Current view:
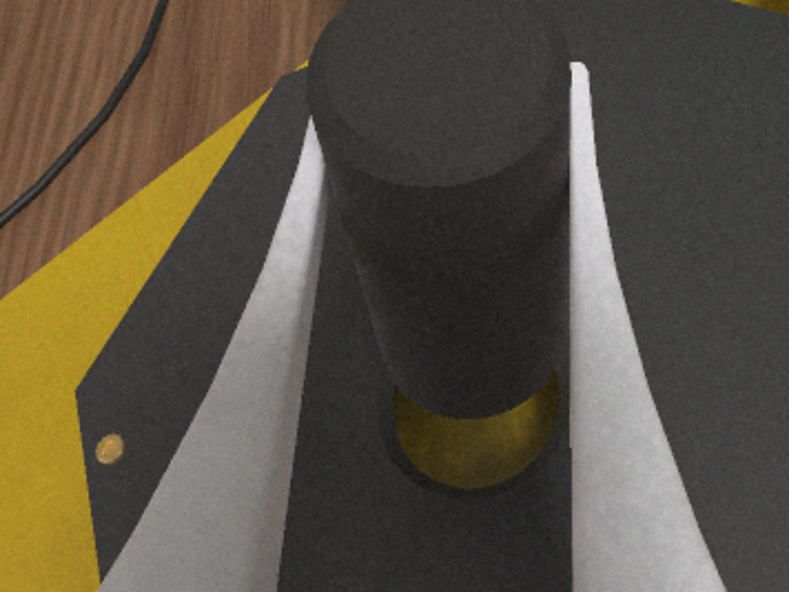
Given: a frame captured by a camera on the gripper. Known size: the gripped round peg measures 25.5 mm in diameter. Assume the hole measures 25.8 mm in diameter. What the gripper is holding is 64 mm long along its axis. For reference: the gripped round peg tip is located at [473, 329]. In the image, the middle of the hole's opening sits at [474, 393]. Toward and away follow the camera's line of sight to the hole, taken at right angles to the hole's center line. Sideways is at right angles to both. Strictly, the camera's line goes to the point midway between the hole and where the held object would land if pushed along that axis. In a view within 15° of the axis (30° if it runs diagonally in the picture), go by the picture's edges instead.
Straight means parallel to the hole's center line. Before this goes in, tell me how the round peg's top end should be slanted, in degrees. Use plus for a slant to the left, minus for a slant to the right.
+4.1°
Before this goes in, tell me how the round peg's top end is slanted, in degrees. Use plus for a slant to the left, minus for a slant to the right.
-4.1°
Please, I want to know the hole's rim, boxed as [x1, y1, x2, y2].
[389, 311, 558, 484]
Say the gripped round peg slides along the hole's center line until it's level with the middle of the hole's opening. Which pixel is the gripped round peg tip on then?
[490, 383]
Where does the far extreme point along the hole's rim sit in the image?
[448, 316]
